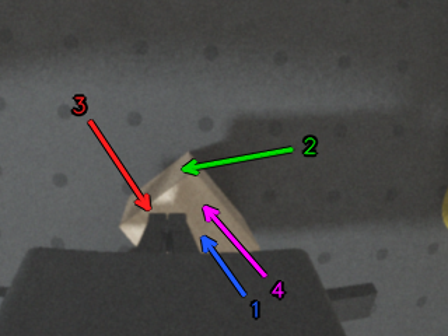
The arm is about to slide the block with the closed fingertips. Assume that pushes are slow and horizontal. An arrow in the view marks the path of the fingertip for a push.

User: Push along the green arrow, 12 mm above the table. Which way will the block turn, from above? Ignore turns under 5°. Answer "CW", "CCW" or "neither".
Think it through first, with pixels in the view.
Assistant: The push goes from (291, 149) to (184, 169).
In the view, it goes mostly left.
The center of mass is at (188, 221). Projected to the push's height, it's at (187, 213).
The push's line passes above the center of mass.
Pushing left, above the center of mass, turns it counterclockwise.
Answer: CCW
